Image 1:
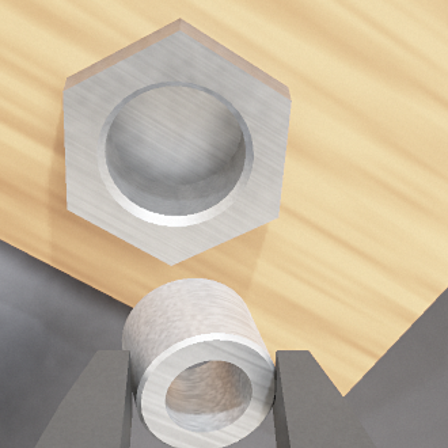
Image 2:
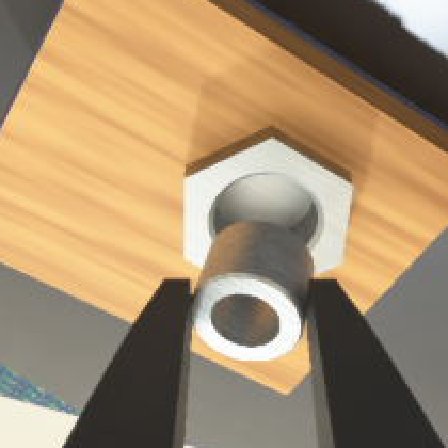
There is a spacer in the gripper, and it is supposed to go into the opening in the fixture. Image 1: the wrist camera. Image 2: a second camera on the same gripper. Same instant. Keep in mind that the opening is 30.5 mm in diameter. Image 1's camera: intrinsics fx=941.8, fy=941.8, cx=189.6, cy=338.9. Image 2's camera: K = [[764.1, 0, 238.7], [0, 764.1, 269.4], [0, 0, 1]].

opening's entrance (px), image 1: x=175, y=157
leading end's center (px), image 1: x=187, y=336
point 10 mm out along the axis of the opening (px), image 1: x=174, y=178
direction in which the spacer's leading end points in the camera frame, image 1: [-0.19, -0.54, 0.82]
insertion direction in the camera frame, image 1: [0.00, -0.59, 0.81]
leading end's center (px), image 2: x=260, y=265
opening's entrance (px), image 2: x=265, y=223
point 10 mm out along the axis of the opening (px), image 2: x=266, y=242
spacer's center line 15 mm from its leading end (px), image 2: x=249, y=307
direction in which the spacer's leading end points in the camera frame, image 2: [0.19, -0.61, 0.77]
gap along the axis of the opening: 43.3 mm
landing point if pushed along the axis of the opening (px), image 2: x=257, y=174
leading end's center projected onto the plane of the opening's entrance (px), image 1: x=188, y=223
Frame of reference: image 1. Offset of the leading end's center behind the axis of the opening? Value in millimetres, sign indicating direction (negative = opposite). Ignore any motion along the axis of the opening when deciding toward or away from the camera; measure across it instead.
16.2
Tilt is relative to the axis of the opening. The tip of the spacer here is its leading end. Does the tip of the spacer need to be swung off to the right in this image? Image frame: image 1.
Yes.
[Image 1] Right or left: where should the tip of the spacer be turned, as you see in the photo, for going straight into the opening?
right
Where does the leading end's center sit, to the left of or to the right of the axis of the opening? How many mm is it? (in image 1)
right, 3.0 mm
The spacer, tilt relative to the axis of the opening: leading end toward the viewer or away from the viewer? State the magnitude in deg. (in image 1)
away, 3 degrees
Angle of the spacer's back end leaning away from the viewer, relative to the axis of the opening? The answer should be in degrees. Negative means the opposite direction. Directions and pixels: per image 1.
-3
